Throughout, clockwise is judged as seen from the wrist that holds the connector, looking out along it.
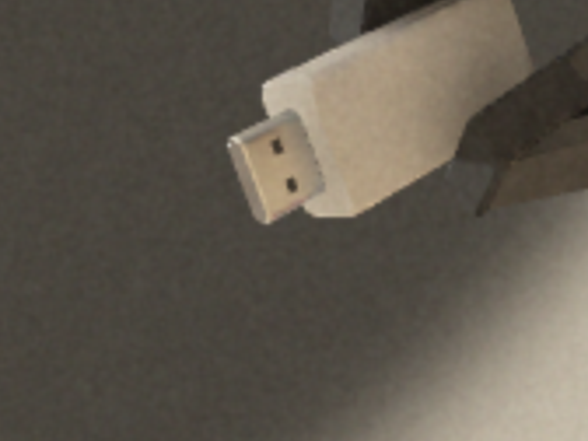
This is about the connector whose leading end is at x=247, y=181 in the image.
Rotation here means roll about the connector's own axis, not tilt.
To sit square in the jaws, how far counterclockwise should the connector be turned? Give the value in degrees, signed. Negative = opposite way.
-31
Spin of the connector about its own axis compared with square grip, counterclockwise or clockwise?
Counterclockwise
